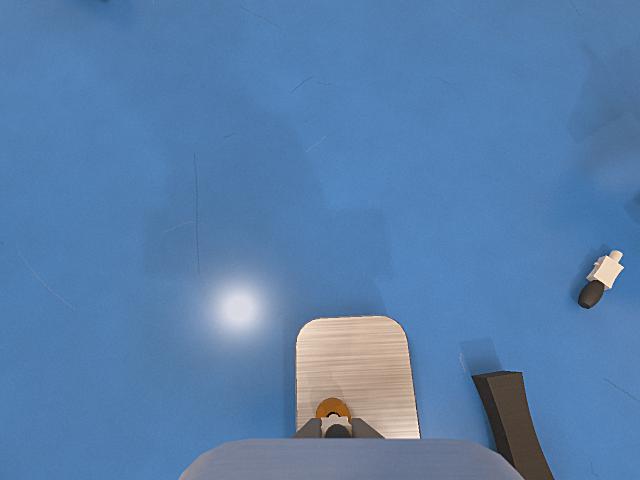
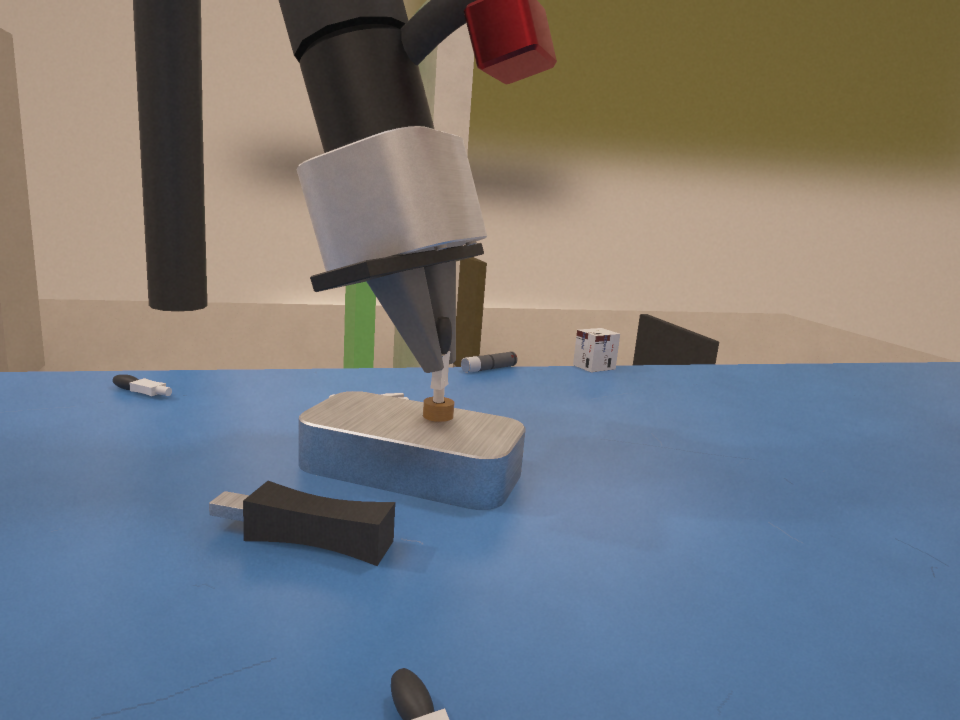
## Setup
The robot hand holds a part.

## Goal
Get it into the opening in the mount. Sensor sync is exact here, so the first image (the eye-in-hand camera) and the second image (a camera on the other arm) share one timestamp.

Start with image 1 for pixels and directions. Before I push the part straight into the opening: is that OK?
Yes. It's lined up and straight, so push it straight in.
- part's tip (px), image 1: (333,420)
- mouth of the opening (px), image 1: (333,420)
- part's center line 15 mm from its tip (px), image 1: (335,429)
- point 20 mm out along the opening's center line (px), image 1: (335,432)
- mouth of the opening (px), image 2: (439,401)
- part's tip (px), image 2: (438,401)
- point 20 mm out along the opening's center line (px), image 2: (441,358)
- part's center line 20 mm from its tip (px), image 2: (441,357)
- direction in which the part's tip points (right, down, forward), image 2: [-0.08, 0.96, 0.25]
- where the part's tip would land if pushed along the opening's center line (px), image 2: (438,401)
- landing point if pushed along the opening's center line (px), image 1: (333,420)
